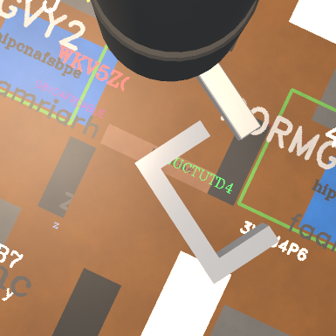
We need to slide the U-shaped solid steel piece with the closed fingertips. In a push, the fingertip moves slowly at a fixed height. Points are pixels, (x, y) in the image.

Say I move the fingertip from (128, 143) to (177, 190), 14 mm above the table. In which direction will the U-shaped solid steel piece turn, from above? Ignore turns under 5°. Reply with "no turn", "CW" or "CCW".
no turn
